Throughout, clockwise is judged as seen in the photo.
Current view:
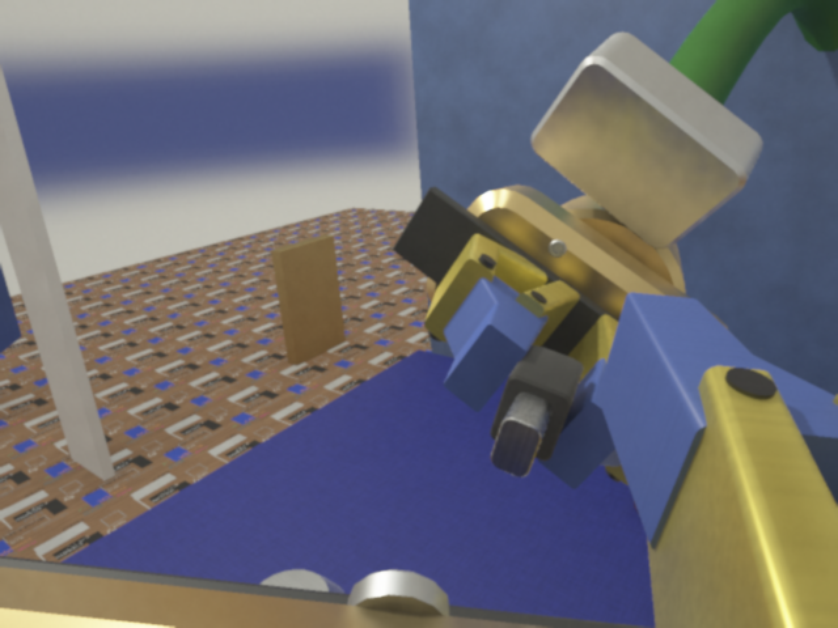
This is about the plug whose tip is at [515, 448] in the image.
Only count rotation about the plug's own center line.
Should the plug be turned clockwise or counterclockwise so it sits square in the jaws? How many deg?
Clockwise, 18°

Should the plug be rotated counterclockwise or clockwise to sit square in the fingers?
Clockwise
